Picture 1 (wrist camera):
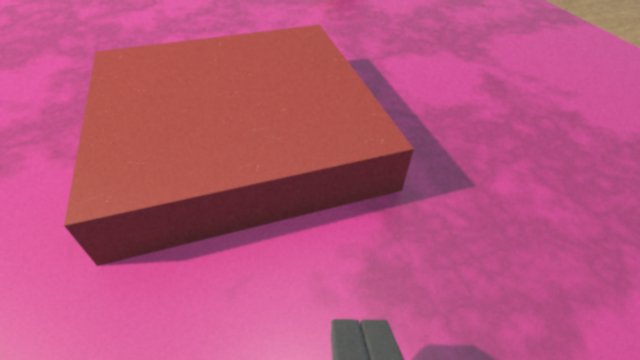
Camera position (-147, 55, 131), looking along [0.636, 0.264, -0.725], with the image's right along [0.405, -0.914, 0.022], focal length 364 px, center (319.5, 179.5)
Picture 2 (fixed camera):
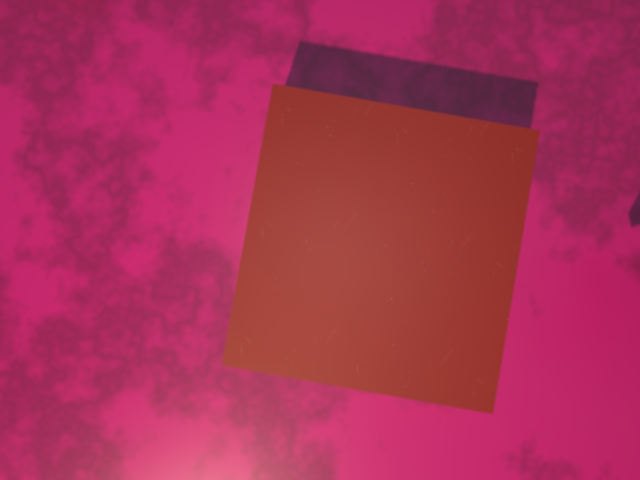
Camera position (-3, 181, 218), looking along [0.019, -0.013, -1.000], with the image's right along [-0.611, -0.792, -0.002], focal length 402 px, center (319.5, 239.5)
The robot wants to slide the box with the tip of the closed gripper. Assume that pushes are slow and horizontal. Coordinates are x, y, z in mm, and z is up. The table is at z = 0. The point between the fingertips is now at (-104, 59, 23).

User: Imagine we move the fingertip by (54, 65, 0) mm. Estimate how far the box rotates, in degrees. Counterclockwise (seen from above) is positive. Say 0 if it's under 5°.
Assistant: 0

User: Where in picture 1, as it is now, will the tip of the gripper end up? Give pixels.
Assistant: (261, 155)

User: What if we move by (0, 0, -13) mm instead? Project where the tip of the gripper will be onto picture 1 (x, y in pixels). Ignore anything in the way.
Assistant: (355, 347)

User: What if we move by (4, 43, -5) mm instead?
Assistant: (243, 273)

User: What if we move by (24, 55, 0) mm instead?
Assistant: (242, 211)
